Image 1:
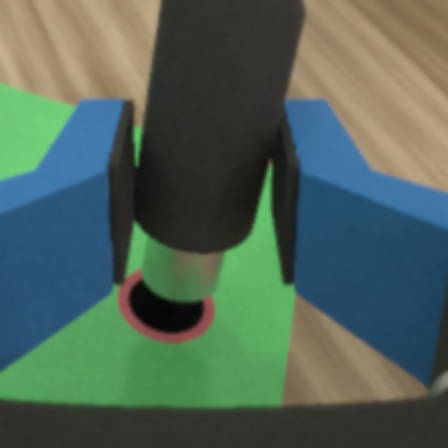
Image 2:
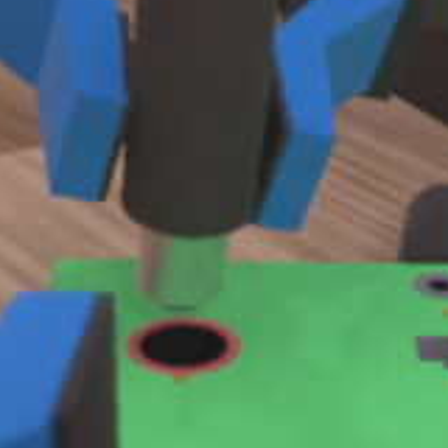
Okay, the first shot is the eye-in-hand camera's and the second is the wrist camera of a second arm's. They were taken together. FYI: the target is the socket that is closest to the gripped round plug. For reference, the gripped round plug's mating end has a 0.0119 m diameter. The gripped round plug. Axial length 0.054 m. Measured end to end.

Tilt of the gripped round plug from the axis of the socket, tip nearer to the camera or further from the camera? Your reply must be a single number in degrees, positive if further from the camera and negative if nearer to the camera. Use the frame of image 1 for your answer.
-4.4

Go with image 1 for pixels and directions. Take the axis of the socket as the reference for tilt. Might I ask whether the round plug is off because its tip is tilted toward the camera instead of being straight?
Yes

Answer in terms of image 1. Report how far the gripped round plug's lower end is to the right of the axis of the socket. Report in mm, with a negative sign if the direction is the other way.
0.8

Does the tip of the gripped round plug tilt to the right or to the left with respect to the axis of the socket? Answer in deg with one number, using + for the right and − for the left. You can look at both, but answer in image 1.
4.7

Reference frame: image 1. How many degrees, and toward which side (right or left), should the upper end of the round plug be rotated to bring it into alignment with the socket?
4.7° to the right
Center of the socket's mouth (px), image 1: (166, 303)
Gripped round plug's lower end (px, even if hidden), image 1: (179, 281)
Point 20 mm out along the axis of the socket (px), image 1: (193, 217)
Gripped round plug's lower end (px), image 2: (178, 294)
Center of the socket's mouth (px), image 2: (183, 345)
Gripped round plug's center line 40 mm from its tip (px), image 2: (205, 22)
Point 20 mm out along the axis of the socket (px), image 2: (184, 212)
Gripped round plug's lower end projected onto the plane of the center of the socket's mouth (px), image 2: (178, 341)
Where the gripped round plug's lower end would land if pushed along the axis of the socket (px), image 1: (169, 310)

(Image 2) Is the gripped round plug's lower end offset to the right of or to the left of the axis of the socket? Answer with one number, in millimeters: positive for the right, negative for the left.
-0.8
